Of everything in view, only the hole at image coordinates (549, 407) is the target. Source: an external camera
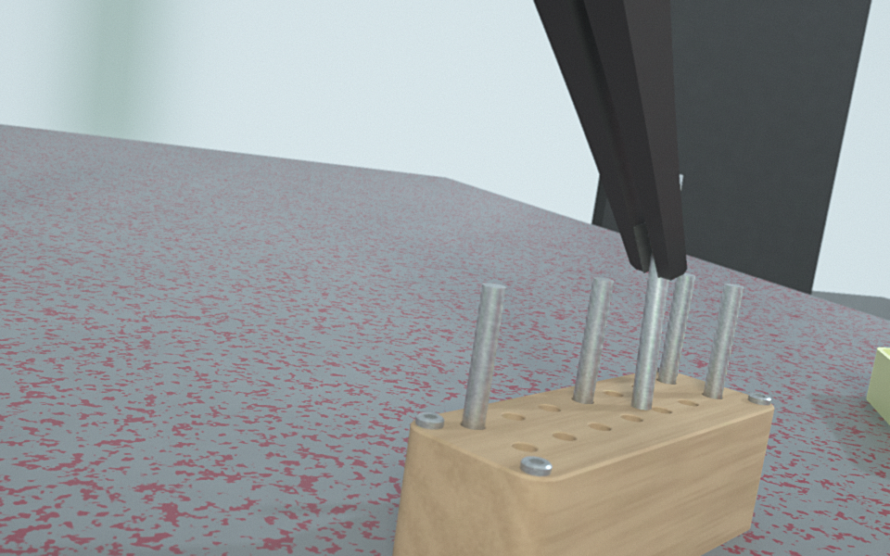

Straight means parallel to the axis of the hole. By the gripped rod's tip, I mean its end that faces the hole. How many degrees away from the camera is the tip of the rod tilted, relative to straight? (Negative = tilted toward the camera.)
-4°
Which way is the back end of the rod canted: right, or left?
It's canted left.
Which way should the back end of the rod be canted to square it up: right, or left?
It should be canted right.
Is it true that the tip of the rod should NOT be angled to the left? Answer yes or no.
no
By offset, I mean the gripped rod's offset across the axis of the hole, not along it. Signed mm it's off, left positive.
-24.6 mm
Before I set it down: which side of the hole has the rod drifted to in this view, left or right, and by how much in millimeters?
Right, 24.6 millimeters
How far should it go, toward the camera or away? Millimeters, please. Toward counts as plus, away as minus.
+17.0 mm
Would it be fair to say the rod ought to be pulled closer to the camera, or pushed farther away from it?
pulled
